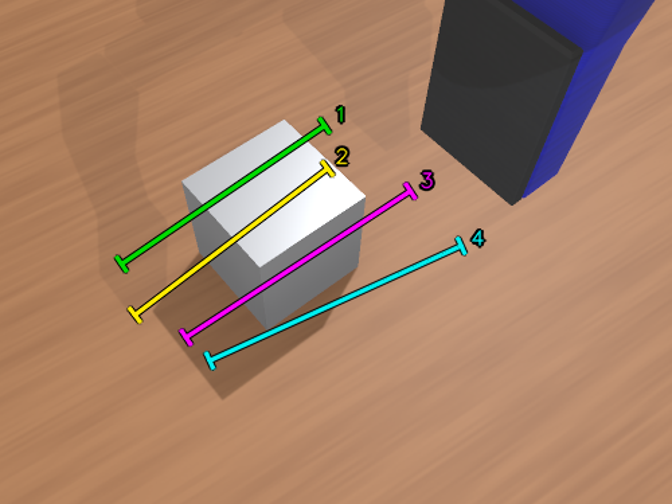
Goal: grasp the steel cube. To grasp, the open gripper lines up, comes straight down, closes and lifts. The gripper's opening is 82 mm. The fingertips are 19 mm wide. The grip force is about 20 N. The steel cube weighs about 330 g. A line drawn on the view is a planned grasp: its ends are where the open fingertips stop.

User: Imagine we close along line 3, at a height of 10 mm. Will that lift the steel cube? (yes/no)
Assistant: yes
